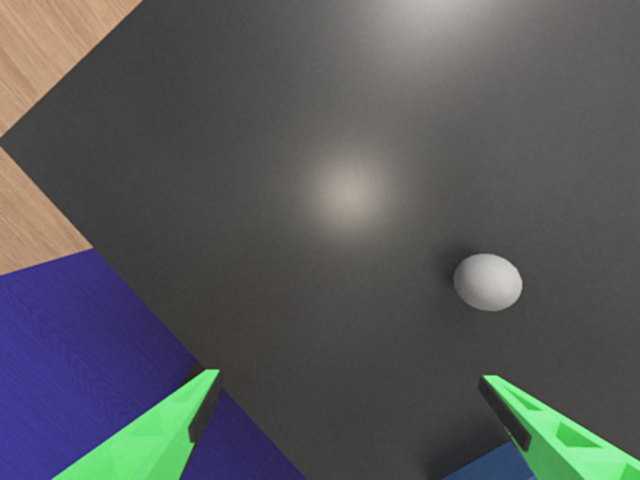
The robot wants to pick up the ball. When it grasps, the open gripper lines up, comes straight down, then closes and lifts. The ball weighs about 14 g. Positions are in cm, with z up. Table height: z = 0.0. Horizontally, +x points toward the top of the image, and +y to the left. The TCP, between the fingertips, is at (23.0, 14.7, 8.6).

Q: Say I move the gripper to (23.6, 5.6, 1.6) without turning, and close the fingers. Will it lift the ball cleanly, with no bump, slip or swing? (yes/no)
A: yes

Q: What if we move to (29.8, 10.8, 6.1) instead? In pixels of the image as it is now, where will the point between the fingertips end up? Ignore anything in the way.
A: (445, 192)
